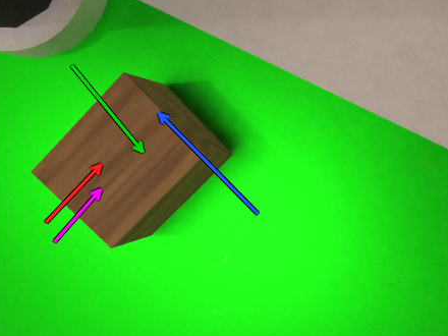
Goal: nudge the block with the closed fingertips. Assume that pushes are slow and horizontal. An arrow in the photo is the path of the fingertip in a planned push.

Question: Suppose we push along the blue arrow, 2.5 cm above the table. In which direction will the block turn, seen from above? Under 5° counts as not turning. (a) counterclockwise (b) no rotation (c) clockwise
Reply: a
